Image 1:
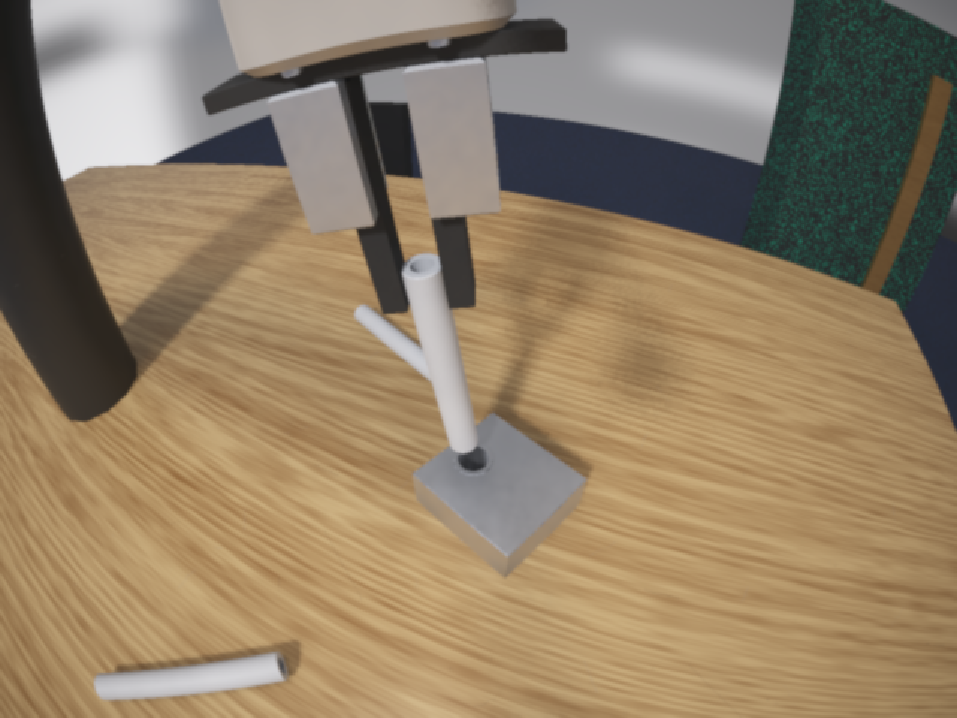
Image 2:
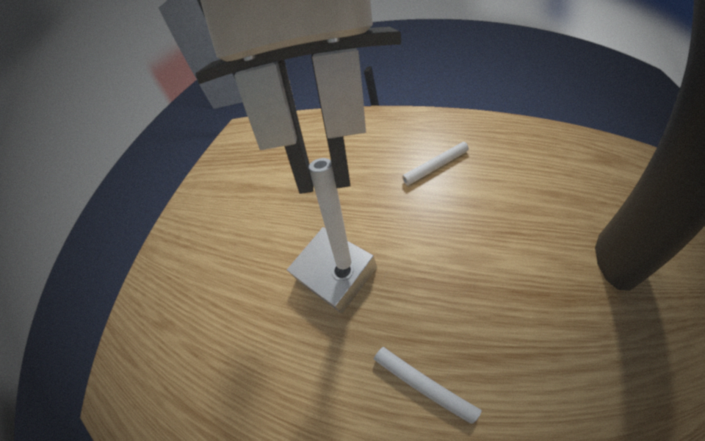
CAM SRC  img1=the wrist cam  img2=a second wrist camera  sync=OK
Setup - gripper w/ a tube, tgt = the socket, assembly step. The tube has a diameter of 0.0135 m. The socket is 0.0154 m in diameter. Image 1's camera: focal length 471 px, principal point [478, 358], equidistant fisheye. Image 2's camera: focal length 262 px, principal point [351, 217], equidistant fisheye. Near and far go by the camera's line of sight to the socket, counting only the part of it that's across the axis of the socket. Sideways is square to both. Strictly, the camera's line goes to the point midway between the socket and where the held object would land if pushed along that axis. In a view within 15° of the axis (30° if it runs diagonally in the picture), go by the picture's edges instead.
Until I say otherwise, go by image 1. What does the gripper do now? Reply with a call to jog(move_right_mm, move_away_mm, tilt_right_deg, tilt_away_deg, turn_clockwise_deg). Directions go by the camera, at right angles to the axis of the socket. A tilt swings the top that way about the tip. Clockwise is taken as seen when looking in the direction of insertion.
jog(4.5, 0.0, 7, 6, 0)
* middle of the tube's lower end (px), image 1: [463, 440]
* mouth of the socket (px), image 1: [473, 458]
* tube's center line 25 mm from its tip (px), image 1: [455, 408]
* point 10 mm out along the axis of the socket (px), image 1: [473, 445]
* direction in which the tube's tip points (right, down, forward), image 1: [0.11, 0.68, 0.73]
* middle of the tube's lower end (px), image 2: [343, 262]
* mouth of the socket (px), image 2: [342, 270]
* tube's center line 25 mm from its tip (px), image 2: [339, 244]
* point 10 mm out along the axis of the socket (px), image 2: [339, 265]
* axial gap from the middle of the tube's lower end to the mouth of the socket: 13.8 mm
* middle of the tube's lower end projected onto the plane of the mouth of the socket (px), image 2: [347, 269]
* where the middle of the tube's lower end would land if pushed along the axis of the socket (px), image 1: [464, 458]
